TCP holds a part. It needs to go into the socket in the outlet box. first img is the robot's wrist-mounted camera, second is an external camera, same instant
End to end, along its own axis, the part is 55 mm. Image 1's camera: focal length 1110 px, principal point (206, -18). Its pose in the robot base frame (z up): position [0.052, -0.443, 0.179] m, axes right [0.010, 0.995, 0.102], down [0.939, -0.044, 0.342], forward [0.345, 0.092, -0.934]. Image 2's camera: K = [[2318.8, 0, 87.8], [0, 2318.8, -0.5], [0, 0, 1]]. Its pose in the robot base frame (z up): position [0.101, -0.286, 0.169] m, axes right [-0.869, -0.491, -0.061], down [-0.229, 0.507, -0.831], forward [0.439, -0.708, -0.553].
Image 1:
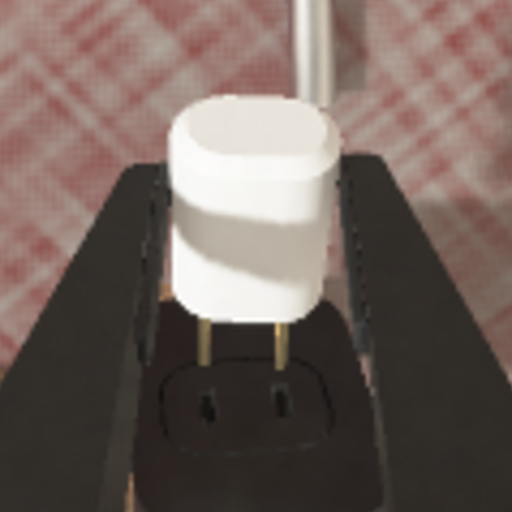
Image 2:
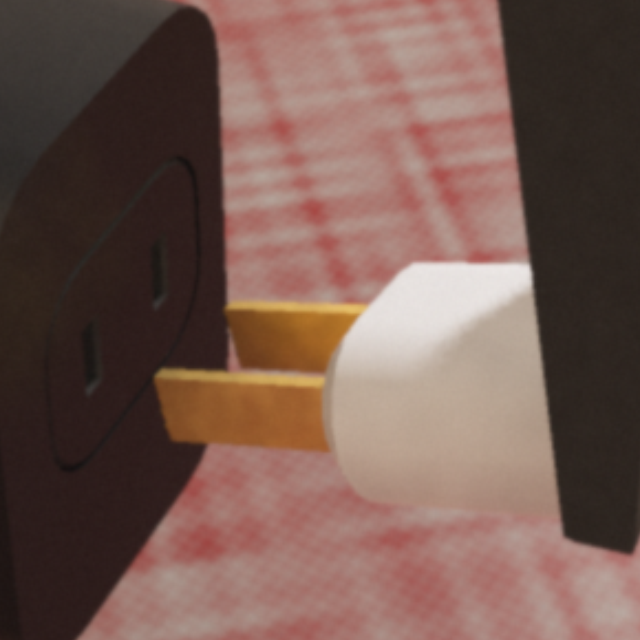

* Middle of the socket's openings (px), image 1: (245, 403)
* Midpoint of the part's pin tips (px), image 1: (242, 352)
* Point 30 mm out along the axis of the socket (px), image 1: (245, 251)
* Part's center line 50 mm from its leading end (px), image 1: (255, 150)
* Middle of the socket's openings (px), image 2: (126, 312)
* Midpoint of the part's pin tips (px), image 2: (199, 368)
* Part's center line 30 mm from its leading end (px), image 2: (503, 385)
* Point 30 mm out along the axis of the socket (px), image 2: (436, 414)
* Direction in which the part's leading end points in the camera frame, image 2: [-0.81, 0.05, 0.59]
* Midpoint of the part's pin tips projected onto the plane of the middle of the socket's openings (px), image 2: (129, 345)
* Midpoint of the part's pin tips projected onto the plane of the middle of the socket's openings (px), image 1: (242, 387)

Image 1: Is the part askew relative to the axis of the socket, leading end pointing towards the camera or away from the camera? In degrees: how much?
Away, 18.3 degrees

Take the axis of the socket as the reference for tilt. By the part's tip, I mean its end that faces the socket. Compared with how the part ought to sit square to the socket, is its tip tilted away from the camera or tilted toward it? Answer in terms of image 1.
Away from the camera

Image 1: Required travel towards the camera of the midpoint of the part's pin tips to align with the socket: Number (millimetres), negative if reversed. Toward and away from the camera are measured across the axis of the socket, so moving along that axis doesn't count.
4.0

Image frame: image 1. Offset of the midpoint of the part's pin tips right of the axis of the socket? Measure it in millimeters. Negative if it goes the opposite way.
-0.5

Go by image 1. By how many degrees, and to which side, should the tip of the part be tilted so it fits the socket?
2.1° to the right

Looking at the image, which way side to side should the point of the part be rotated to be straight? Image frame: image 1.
Right

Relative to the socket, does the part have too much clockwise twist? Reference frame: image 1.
Yes.

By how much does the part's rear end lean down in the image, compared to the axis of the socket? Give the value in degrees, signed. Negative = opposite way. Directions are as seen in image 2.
-12.9
